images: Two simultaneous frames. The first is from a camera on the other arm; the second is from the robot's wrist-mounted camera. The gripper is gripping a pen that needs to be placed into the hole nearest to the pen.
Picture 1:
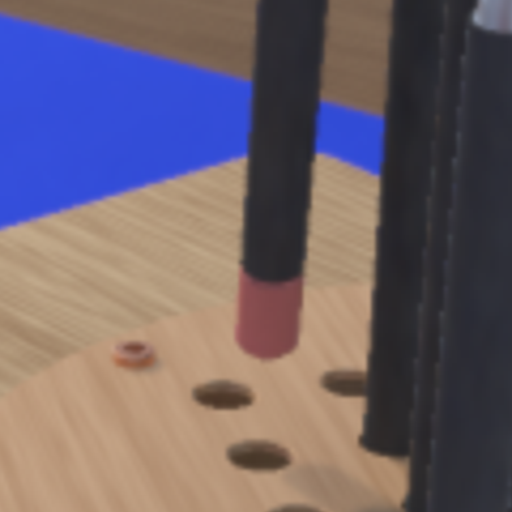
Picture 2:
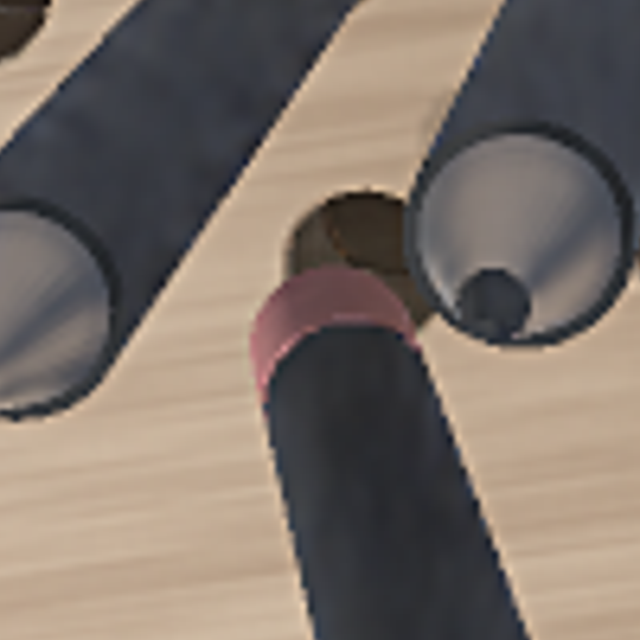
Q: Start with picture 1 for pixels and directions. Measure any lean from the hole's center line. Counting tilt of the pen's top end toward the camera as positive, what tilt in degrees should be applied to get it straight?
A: -11.0°
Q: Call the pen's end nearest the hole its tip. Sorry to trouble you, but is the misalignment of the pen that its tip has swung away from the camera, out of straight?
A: Yes
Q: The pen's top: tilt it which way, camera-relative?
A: Away from the camera.
